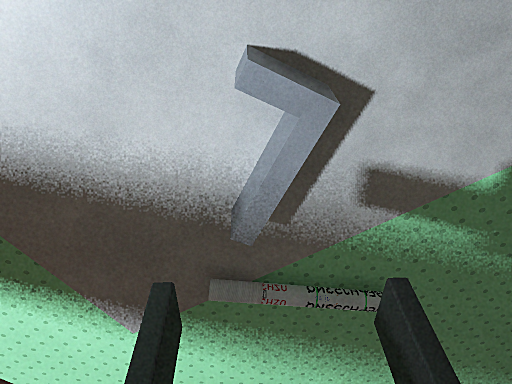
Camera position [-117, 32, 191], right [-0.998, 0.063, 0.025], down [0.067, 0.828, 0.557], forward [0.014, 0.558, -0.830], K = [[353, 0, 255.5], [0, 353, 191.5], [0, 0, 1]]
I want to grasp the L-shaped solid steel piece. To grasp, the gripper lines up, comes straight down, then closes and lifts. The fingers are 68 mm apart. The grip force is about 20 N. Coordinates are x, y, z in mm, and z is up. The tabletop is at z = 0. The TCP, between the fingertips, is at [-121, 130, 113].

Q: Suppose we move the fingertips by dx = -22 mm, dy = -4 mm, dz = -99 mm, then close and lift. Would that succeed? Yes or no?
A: Yes

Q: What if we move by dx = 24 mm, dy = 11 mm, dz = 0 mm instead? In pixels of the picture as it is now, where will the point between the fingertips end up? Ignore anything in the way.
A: [213, 326]

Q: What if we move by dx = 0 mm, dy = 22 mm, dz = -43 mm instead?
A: [273, 257]

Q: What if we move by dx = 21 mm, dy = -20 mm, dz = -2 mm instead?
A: [211, 260]
